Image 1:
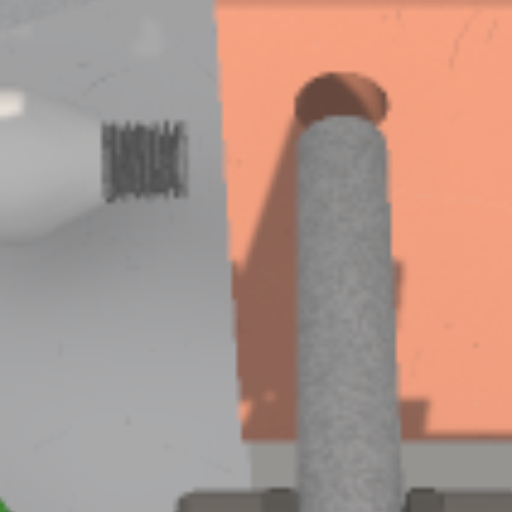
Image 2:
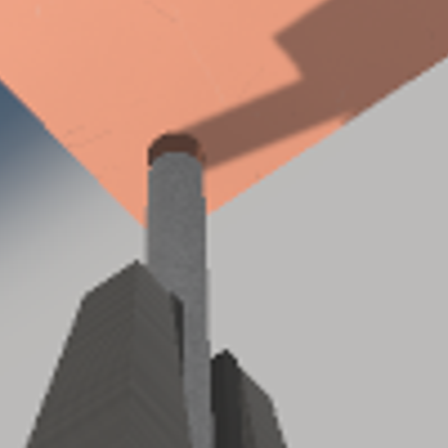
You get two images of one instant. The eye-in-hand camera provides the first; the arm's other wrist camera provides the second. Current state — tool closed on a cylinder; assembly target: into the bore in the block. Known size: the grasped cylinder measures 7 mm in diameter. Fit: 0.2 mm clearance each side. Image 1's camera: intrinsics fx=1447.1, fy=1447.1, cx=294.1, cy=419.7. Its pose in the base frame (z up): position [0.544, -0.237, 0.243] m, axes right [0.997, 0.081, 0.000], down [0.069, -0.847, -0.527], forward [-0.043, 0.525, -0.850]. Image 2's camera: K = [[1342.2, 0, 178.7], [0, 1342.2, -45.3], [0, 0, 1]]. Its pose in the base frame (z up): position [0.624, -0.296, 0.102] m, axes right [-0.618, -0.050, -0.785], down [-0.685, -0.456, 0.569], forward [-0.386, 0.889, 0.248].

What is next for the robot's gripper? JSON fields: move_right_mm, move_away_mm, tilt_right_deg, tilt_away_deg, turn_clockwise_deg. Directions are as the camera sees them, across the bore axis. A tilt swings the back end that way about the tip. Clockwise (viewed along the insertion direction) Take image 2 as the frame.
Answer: {"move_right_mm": 0.0, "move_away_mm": 0.0, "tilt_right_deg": 0, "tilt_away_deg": 0, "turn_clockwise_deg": 0}
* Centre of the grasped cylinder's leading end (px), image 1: (342, 148)
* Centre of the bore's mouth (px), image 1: (341, 106)
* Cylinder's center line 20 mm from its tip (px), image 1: (347, 363)
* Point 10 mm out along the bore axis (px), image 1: (343, 204)
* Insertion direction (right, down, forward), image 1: [0.00, -0.85, 0.53]
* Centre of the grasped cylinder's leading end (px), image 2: (176, 176)
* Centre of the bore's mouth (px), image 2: (176, 157)
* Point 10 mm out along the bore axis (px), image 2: (176, 201)
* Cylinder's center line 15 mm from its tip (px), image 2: (175, 248)
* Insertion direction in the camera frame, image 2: [0.00, -0.40, 0.92]
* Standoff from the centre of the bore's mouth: 4 mm
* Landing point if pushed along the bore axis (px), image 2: (176, 157)
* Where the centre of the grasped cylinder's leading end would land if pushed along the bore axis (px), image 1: (341, 106)
